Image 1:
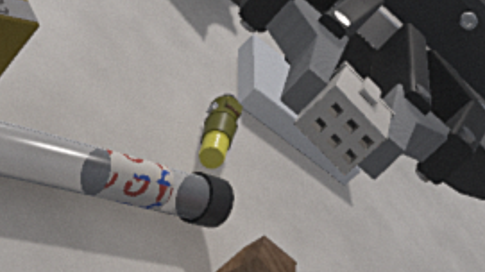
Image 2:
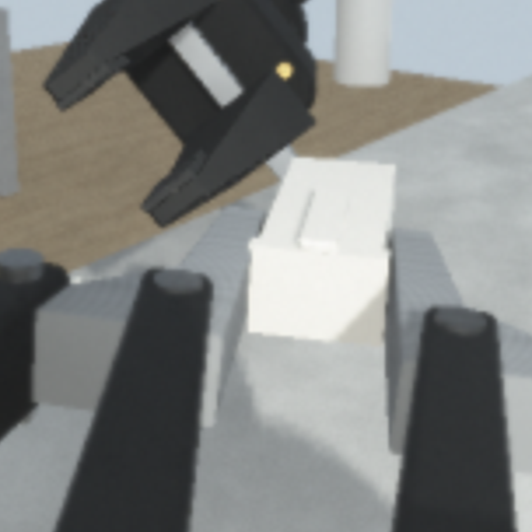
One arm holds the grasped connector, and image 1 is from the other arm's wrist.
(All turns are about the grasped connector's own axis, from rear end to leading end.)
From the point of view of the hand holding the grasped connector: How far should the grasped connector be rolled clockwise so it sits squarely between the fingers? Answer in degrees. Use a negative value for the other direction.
5

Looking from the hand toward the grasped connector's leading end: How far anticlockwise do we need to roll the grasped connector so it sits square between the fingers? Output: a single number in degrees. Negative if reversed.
-5

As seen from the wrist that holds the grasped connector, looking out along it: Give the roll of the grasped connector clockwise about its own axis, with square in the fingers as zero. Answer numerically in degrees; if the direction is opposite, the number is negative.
-5
